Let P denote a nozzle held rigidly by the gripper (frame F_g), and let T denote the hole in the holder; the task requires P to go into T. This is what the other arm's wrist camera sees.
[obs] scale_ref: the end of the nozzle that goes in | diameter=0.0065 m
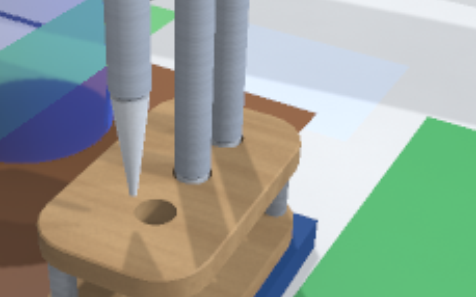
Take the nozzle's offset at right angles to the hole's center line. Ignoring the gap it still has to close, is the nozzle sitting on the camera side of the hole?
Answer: Yes
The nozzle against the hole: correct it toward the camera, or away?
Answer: away
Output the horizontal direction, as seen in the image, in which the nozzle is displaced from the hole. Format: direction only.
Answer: left
